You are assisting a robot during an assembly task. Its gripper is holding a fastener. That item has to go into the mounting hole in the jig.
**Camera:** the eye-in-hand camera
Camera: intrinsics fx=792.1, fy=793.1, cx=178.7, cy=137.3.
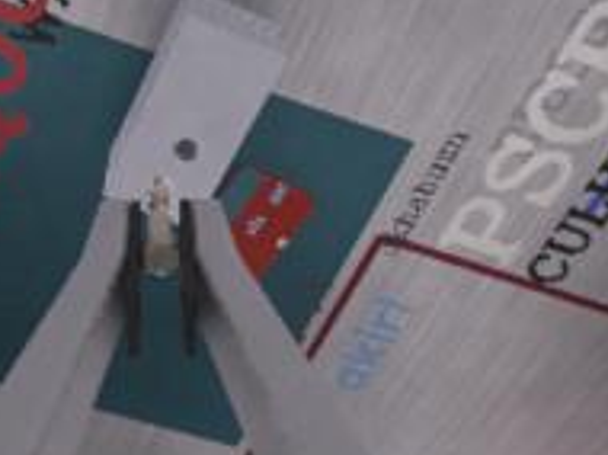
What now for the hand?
Tilt the fastener's back end 2° left and 3° away from the camera, pivoting on its leading end. Shift the fastener 5.8 mm right and 2.8 mm towards the camera. Then slide it straight in.

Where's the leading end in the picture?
x=159, y=184

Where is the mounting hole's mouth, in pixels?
x=186, y=152

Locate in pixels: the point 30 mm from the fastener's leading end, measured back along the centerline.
x=160, y=259

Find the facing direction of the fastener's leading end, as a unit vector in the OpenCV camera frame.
[-0.03, -0.44, 0.90]

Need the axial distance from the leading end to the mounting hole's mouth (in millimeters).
10.3 mm

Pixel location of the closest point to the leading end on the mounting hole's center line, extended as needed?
x=185, y=174

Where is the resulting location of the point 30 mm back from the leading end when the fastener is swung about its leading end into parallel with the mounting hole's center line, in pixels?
x=154, y=265

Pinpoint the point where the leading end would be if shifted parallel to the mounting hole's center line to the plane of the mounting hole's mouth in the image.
x=161, y=161
